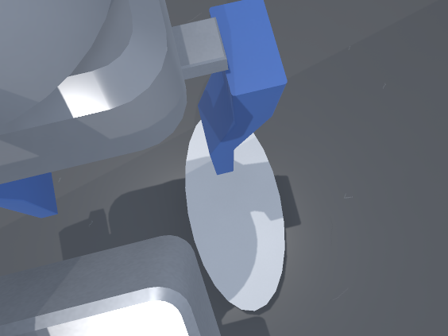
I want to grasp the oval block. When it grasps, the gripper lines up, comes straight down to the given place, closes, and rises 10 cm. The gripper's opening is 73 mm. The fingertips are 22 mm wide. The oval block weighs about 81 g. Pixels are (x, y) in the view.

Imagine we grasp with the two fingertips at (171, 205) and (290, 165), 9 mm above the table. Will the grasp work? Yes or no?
Yes
